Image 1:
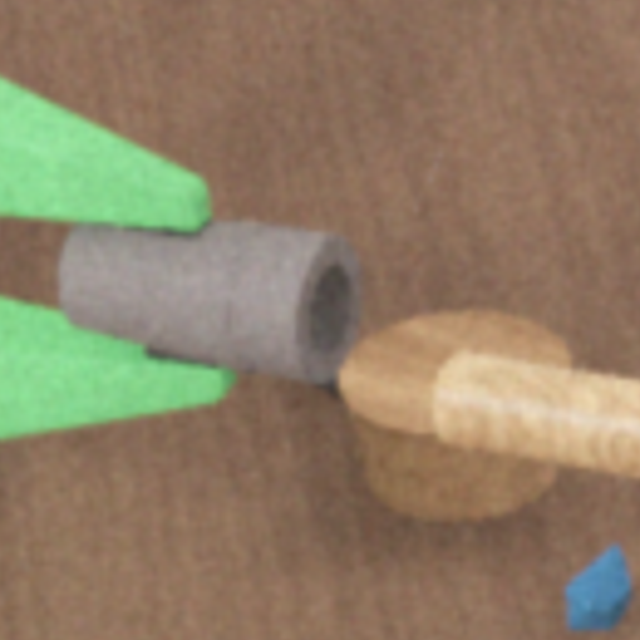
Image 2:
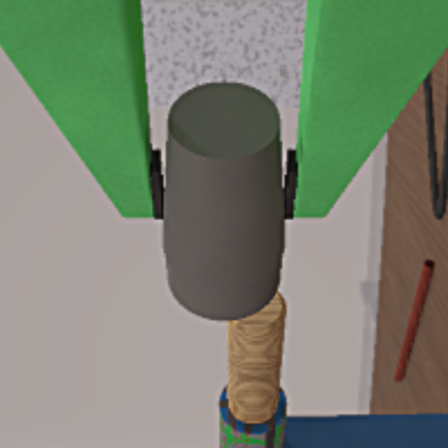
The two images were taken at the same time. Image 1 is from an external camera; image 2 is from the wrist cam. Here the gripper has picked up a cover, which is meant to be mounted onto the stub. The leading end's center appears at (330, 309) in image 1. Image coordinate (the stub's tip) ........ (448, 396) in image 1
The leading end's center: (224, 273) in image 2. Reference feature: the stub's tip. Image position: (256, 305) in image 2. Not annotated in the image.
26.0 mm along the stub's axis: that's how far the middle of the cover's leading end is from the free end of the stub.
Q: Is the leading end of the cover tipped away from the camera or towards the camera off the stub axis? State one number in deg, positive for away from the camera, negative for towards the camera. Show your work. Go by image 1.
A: Leading end at (330, 309)
30 mm back along its center line: (181, 286)
If it were straight, that would be at (181, 284)
The difference has a component of 0.6 px away from the camera
At about 2.6 px/mm, that's 0.6 / 2.6 = 0.2 mm
Its tail end leans asin(0.2 / 30) = 0° that way
Answer: 0

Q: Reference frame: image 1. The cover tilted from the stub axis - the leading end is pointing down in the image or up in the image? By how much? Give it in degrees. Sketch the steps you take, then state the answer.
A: Leading end at (330, 309)
30 mm back along its center line: (181, 286)
If it were straight, that would be at (181, 284)
The difference has a component of 2.0 px down in the image
At about 5.66 px/mm, that's 2.0 / 5.66 = 0.4 mm
Its tail end leans asin(0.4 / 30) = 1° that way, so its leading end points up in the image
Answer: 1 degree up
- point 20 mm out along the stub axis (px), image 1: (345, 378)
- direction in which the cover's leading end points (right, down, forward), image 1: [0.91, 0.20, -0.36]
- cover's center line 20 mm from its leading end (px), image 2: (224, 218)
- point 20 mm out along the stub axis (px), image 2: (258, 259)
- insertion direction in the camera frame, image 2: [0.01, 0.49, 0.87]
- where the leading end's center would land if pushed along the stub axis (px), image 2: (225, 332)
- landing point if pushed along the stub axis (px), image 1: (464, 332)

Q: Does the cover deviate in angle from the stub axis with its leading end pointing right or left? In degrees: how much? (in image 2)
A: 1 degree left
